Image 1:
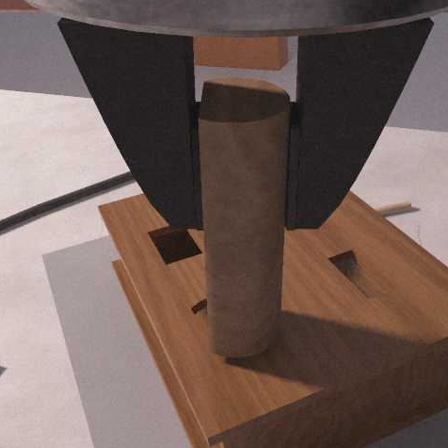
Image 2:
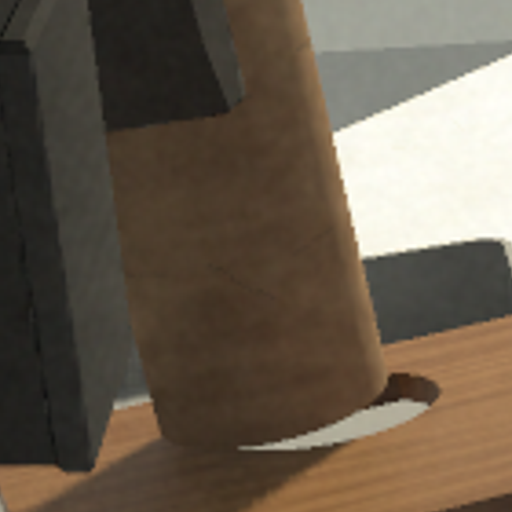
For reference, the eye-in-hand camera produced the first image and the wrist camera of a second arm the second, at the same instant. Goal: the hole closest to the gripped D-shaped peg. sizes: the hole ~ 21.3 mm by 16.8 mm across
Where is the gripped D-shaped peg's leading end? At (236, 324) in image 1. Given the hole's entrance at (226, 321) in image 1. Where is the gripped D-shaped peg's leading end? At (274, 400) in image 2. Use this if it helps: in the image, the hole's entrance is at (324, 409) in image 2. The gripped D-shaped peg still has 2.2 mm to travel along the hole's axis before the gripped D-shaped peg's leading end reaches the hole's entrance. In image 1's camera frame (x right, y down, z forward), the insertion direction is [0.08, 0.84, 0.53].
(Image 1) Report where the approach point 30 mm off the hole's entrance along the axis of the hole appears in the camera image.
(213, 217)
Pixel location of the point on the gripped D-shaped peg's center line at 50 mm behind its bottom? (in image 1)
(233, 132)
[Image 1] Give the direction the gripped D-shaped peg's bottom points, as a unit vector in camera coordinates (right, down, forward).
[0.00, 0.83, 0.56]
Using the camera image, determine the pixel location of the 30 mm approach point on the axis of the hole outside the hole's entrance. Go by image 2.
(263, 85)
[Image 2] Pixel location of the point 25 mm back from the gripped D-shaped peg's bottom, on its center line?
(207, 135)
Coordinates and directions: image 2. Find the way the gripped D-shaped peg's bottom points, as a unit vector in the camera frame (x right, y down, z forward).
[0.17, 0.91, 0.37]
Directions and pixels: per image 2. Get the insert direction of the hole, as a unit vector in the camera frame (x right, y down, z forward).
[0.14, 0.94, 0.30]
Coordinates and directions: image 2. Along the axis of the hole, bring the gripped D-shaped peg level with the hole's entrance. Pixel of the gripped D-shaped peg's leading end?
(278, 423)
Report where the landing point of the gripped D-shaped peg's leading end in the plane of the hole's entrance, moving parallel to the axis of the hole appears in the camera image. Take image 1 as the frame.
(237, 331)
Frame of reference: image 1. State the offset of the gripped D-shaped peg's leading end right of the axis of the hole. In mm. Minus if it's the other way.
2.2
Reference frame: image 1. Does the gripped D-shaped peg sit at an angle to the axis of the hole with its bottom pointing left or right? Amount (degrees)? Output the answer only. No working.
left, 4.4°
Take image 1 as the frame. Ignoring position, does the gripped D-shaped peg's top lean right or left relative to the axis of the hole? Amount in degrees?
right, 4.4°
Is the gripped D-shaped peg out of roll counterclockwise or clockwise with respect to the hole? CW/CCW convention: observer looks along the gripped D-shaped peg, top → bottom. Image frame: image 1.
clockwise
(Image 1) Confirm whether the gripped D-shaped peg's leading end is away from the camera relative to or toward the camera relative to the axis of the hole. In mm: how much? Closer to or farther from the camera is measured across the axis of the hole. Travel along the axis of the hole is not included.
toward, 4.0 mm
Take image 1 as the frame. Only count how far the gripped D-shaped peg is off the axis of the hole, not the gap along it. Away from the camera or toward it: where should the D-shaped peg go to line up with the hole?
Away from it
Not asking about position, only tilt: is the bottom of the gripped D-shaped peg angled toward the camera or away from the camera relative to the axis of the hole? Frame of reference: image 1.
away
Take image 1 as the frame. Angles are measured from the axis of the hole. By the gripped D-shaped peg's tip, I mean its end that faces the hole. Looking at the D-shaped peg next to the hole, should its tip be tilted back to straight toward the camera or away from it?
Its tip should be tilted back toward the camera.
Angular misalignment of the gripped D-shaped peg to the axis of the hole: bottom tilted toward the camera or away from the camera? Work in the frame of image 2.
away
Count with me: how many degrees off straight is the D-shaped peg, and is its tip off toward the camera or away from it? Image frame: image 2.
4.1 degrees, away from the camera.
